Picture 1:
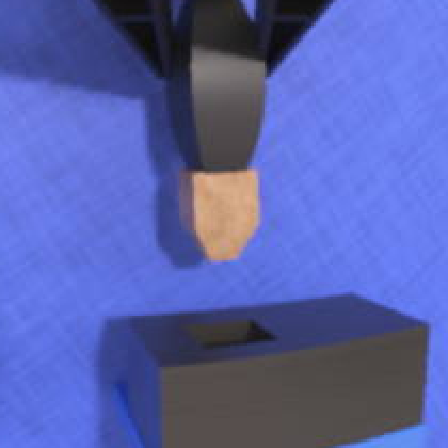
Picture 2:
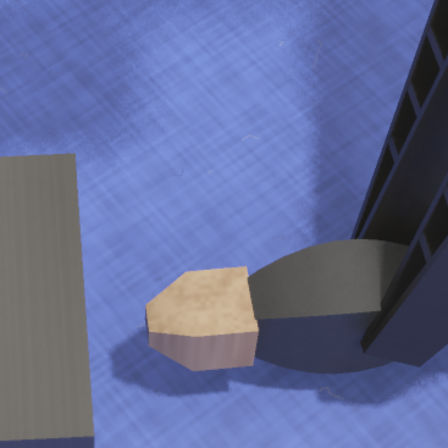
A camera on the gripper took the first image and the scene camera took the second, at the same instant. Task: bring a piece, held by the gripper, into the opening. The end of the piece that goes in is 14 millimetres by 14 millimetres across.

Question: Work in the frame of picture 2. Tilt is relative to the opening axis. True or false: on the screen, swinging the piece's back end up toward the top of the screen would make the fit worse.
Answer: True
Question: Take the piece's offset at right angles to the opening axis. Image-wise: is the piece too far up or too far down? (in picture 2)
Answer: Too far down
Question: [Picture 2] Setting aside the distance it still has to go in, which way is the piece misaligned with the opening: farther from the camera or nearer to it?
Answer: Farther
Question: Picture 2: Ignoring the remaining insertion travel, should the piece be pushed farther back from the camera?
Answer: No.
